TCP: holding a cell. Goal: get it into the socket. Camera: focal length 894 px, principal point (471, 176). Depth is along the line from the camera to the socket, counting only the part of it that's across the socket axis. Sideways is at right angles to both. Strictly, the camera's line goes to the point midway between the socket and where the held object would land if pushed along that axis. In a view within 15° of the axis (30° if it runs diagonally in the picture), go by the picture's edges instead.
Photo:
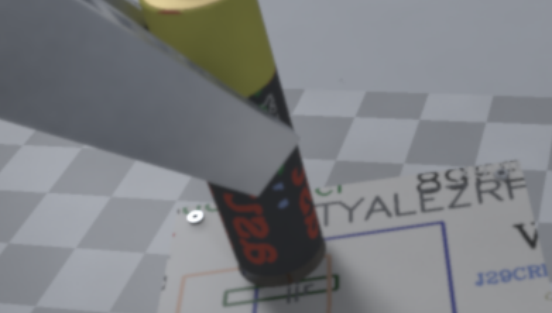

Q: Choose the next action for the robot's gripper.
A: It's lined up and straight, so push it straight in.
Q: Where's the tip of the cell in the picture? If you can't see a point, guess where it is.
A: (279, 244)
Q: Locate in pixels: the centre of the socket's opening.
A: (281, 253)
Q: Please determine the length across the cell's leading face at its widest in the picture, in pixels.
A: 90
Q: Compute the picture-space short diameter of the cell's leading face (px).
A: 60
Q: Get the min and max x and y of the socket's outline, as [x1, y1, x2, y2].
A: [237, 222, 325, 287]
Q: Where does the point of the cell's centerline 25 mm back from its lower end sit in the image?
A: (253, 165)
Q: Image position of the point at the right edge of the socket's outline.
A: (324, 239)
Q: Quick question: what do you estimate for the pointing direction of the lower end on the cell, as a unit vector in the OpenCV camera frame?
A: [0.09, 0.75, 0.66]
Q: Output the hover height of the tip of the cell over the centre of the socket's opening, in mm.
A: 3
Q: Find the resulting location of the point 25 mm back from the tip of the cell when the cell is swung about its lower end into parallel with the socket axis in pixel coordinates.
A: (253, 165)
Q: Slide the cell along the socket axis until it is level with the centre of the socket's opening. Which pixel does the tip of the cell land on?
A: (282, 254)
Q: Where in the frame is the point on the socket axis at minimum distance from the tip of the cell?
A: (278, 244)
